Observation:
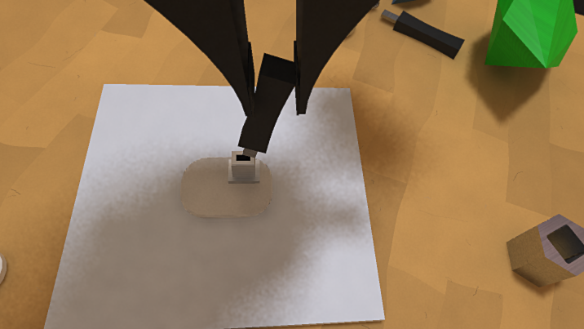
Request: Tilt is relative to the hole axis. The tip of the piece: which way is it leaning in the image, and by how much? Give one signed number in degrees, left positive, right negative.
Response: 10°

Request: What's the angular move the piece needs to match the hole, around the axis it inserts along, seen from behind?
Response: 11 degrees counterclockwise

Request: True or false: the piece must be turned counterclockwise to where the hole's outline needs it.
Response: True

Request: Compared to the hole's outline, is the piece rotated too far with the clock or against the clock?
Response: with

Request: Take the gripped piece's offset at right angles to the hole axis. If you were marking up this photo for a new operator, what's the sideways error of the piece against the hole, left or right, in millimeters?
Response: Right, 3 mm

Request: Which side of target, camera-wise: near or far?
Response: Near.

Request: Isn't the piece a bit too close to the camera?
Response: Yes

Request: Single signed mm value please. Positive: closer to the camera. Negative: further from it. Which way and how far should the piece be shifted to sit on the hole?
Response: -4

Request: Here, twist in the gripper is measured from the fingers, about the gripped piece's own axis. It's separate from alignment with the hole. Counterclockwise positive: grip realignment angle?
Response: +11°

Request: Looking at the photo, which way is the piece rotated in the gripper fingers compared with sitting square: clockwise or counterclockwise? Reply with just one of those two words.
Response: clockwise

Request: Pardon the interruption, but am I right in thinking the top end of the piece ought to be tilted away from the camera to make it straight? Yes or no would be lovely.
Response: Yes
